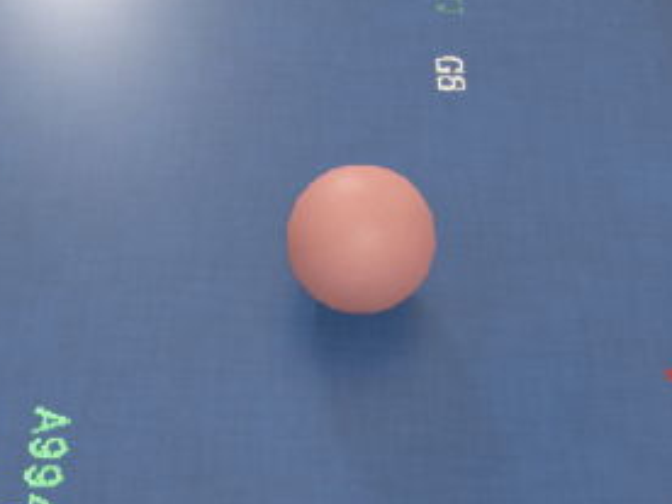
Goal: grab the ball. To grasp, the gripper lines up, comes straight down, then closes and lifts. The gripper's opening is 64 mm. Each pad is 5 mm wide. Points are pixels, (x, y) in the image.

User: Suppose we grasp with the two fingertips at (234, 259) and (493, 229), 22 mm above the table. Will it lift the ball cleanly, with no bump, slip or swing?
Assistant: Yes.
